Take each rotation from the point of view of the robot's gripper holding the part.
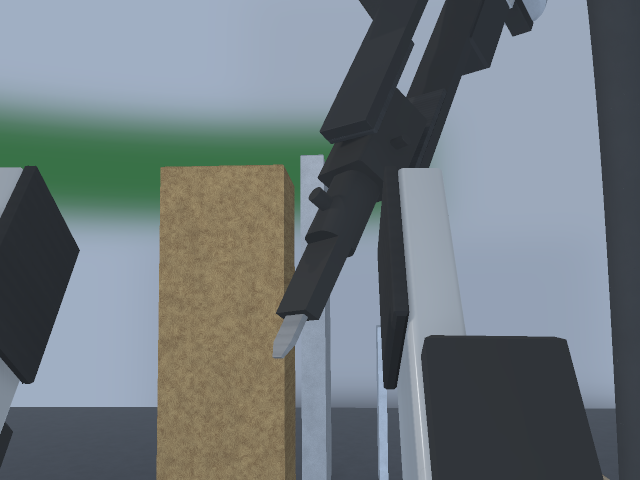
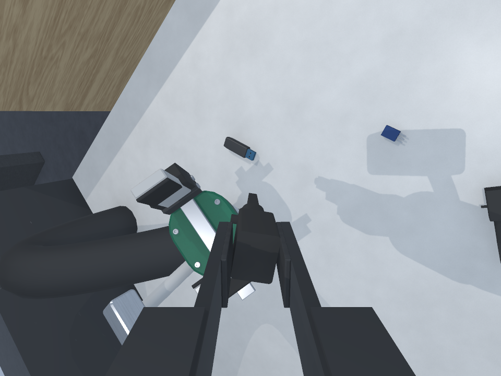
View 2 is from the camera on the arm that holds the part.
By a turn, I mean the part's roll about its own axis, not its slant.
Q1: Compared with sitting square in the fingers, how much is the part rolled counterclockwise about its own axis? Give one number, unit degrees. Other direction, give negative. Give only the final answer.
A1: -10
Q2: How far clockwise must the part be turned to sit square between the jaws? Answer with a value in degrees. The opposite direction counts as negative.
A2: -10
